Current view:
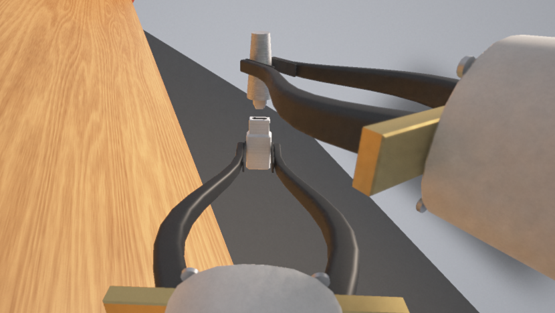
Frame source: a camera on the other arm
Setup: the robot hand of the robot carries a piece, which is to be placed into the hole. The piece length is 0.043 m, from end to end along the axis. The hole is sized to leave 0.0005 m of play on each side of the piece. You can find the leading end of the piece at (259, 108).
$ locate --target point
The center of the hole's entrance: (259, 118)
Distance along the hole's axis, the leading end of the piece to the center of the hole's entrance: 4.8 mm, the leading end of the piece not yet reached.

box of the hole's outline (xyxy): [251, 117, 267, 119]
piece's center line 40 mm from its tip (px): (260, 37)
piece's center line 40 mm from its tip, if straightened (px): (261, 36)
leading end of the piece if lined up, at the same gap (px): (259, 110)
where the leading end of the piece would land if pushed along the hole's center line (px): (259, 116)

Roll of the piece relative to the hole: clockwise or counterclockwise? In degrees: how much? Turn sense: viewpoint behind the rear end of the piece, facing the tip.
Unclear from this view: probably between 3.0° clockwise and 31.0° counterclockwise. I'd look again from closer, or from another side.

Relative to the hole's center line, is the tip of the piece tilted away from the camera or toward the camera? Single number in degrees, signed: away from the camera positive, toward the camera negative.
5.3

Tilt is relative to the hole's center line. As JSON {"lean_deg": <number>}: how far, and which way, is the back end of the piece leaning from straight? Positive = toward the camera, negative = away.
{"lean_deg": 5.3}

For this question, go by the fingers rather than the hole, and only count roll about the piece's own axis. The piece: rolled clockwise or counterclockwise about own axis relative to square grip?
clockwise

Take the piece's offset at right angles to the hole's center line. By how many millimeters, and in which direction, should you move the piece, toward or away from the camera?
3.5 mm toward the camera

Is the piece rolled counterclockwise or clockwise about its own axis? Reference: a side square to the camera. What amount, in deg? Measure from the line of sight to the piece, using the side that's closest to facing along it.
Unclear from this view: probably between 8.0° clockwise and 27.0° counterclockwise. A closer look or another angle would help.
